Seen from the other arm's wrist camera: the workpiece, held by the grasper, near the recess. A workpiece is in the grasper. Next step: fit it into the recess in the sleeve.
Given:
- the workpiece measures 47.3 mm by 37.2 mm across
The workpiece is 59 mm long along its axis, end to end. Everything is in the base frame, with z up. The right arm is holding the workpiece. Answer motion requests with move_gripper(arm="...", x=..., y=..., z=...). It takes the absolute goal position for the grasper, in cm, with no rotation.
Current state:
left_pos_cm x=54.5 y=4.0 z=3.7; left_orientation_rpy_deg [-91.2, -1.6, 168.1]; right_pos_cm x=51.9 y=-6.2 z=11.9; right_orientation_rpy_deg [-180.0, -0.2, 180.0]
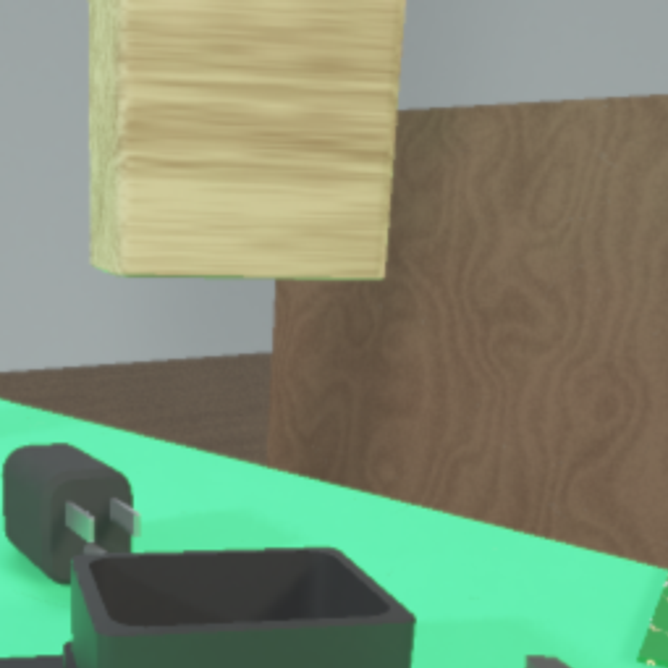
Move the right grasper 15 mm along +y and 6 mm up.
move_gripper(arm="right", x=51.9, y=-4.7, z=12.5)
